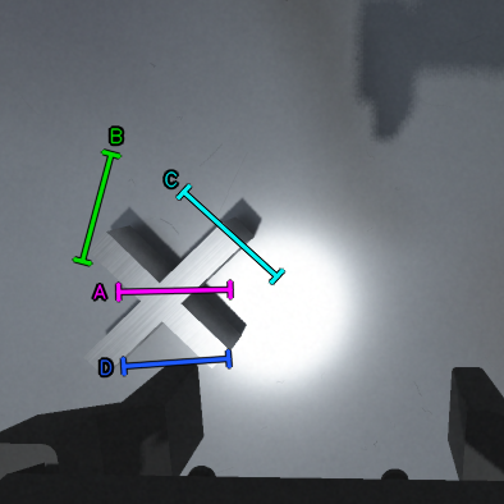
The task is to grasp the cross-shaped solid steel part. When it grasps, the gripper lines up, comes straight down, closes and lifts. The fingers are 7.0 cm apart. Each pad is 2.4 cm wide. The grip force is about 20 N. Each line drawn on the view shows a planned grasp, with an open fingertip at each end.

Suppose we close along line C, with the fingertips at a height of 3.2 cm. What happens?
The fingers miss it, and close on air.
